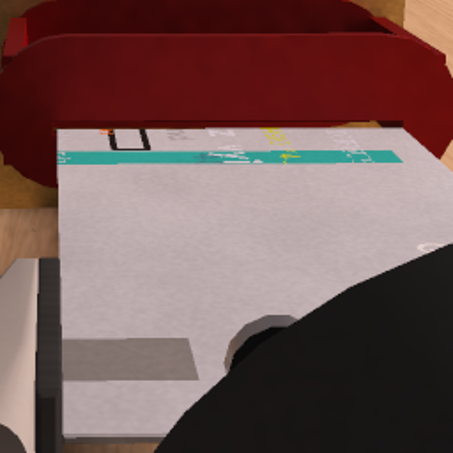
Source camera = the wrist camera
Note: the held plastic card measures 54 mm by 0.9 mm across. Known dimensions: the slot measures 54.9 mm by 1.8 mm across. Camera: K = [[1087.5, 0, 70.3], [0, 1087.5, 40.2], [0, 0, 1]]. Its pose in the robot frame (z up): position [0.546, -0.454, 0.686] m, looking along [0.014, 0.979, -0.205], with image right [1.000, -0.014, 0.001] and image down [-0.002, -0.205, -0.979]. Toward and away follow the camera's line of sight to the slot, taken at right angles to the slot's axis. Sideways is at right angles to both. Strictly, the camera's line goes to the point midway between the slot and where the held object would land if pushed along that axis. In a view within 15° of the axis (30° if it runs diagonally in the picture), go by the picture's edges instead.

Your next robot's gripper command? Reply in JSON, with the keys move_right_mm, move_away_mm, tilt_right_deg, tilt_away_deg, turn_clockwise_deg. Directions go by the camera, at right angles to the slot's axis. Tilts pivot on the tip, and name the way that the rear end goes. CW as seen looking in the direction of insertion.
{"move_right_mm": -0.1, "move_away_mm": 0.0, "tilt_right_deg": 0, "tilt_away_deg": 0, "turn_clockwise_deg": 0}
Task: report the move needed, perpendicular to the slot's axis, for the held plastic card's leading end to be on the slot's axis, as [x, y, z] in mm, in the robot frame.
[-0.1, 0.0, 0.0]
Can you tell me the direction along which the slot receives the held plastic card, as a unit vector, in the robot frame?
[0.00, 1.00, 0.00]
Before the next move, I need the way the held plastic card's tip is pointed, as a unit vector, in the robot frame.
[0.00, 1.00, -0.01]
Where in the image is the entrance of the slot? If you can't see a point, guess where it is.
(227, 128)
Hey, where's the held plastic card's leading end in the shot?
(230, 131)
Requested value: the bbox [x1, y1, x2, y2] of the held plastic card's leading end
[66, 127, 393, 134]
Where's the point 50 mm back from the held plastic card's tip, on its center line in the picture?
(302, 257)
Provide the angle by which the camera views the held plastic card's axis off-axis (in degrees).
18.7 degrees
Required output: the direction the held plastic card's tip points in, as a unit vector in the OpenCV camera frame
[-0.02, -0.20, 0.98]
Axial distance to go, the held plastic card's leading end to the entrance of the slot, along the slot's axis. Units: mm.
1.6 mm
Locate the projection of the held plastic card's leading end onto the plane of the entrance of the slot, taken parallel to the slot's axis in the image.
(228, 128)
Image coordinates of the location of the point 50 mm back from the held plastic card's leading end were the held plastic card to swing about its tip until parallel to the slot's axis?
(300, 259)
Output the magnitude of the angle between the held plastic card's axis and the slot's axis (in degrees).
0.4 degrees
